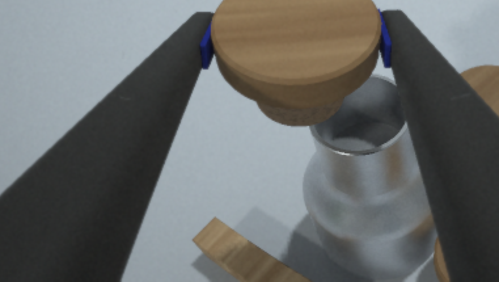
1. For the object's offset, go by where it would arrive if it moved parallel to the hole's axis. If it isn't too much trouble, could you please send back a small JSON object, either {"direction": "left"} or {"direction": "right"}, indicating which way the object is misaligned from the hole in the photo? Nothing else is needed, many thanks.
{"direction": "left"}
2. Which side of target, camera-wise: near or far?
Near.
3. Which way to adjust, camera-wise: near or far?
Far.
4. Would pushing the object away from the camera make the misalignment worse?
No
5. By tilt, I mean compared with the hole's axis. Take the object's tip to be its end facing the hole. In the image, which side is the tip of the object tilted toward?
Left
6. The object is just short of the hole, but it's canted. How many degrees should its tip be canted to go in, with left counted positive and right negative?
-9°
